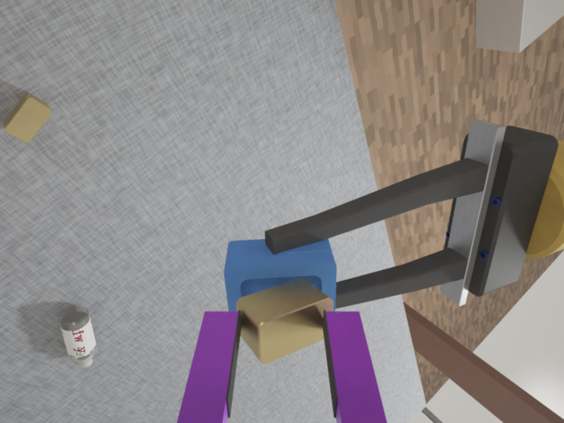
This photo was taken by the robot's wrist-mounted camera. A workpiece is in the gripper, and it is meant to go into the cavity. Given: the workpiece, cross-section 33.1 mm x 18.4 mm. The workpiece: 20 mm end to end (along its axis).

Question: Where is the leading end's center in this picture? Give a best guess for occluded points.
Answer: (273, 305)
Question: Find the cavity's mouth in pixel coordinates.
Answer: (281, 296)
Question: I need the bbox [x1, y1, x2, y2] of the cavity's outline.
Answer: [239, 274, 322, 317]
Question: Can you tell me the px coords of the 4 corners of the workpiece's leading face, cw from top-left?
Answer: (236, 299), (304, 277), (305, 311), (239, 336)
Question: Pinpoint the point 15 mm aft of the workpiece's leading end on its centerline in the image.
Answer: (291, 323)
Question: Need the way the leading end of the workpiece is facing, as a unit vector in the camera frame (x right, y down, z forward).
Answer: [-0.49, -0.26, 0.83]
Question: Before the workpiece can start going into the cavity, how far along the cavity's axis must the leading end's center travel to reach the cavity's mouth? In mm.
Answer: 8 mm
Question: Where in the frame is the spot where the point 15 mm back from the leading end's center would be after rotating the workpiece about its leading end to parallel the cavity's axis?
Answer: (274, 332)
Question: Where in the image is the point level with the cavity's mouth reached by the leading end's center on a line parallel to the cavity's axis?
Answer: (272, 293)
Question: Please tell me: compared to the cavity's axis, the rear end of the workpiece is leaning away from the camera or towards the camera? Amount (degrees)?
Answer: 8° towards
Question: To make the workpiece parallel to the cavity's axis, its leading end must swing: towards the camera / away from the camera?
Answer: towards
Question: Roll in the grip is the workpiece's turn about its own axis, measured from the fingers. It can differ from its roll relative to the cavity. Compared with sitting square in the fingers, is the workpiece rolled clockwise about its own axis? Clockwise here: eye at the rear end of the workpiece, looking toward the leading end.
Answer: no
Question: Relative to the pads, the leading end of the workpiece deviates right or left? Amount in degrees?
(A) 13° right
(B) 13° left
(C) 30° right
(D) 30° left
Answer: D
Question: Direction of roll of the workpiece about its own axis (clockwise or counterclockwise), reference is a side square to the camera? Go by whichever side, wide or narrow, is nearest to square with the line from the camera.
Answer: clockwise
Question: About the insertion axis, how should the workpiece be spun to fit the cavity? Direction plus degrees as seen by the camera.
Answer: CCW 2°
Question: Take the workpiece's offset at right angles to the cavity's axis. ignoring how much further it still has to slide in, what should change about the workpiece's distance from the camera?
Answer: make it farther
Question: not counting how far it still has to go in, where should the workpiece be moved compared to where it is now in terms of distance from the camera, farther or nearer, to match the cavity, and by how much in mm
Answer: farther, 2 mm
